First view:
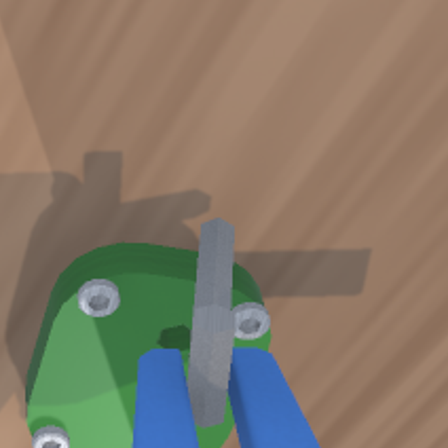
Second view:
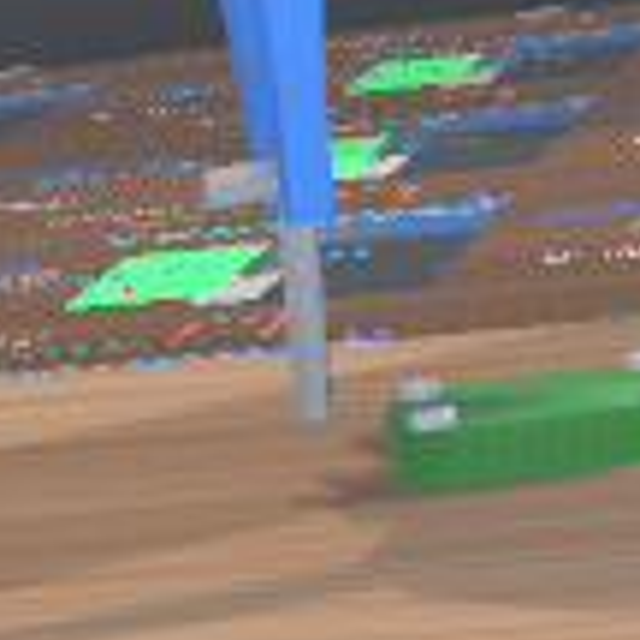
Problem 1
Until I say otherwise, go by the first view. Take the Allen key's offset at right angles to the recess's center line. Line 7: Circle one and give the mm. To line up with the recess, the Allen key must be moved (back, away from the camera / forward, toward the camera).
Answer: Back, away from the camera, 20 mm

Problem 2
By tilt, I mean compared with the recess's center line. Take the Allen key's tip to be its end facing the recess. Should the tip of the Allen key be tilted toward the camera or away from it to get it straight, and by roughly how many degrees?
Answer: Toward the camera, 3.9°

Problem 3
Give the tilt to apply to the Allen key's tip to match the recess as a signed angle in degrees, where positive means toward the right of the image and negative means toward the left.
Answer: -10.1°

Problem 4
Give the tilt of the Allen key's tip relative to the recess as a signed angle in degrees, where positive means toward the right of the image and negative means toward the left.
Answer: +10.1°

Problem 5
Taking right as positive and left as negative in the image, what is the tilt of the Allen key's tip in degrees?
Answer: 10.1°

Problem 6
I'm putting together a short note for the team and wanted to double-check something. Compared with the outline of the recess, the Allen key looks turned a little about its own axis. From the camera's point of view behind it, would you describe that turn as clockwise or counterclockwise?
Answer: Counterclockwise

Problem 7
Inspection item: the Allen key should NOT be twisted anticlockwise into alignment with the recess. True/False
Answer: True

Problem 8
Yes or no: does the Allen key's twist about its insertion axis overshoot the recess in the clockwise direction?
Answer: No

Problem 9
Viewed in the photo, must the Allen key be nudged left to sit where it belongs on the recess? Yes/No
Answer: Yes
